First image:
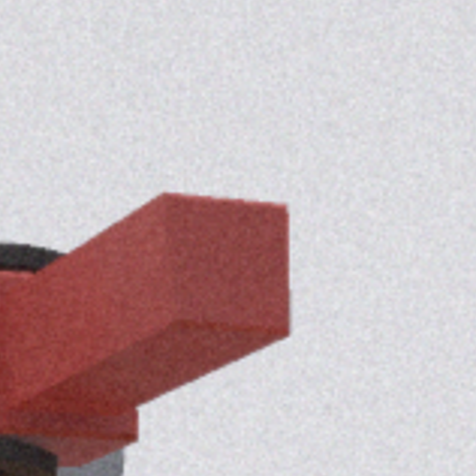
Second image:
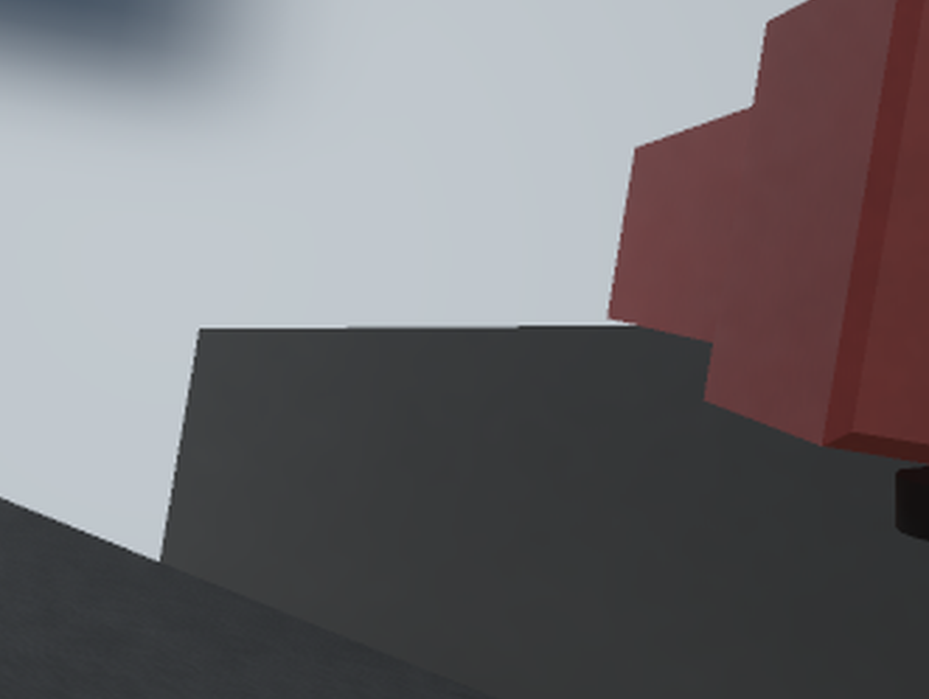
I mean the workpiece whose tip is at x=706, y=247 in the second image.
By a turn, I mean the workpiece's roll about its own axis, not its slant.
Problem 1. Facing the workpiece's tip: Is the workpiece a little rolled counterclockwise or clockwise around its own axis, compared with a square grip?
counterclockwise
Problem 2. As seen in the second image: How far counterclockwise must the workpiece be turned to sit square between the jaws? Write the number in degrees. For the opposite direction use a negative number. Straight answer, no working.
9
